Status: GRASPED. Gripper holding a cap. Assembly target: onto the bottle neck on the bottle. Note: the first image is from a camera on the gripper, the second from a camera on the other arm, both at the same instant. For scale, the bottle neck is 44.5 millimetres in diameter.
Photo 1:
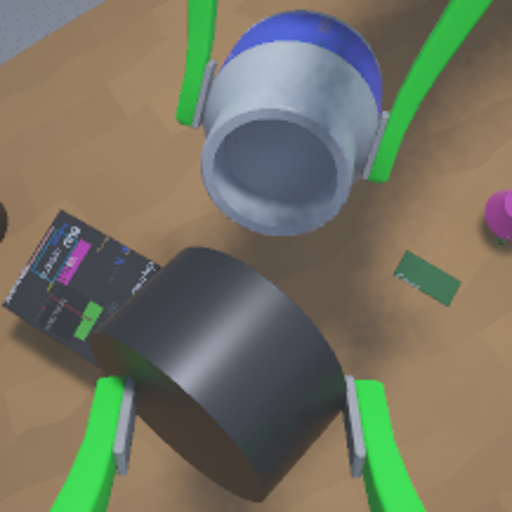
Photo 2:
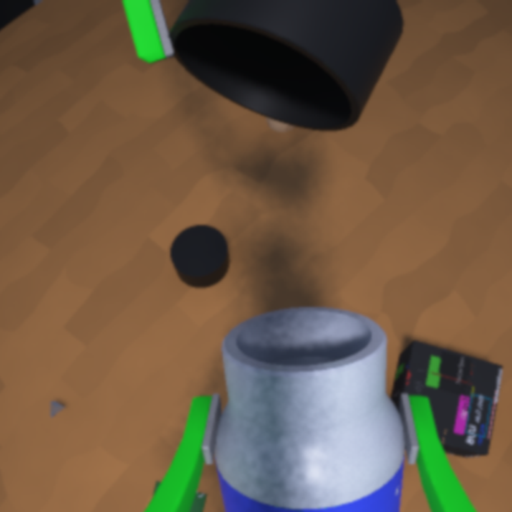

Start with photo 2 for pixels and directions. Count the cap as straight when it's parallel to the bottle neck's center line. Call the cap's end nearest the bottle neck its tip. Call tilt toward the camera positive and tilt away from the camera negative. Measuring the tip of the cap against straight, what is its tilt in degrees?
+21°
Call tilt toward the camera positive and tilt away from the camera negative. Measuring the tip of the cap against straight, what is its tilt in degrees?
+21°
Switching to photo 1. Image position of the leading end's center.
[257, 334]
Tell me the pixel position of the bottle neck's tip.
[274, 175]
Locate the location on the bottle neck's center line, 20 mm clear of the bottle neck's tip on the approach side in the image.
[263, 211]
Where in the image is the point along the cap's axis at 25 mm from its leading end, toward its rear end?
[179, 415]
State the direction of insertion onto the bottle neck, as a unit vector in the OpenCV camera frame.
[0.18, -0.71, 0.68]
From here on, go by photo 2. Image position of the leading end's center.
[261, 79]
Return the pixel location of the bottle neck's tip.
[303, 334]
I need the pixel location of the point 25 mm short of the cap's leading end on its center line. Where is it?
[306, 4]
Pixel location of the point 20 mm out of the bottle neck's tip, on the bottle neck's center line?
[299, 263]
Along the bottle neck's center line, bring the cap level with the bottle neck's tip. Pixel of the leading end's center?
[278, 336]
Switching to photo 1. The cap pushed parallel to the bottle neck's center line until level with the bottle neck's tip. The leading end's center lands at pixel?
[297, 180]
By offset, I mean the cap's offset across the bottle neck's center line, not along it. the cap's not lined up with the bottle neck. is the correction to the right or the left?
to the left
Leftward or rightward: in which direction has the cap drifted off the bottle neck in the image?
Rightward
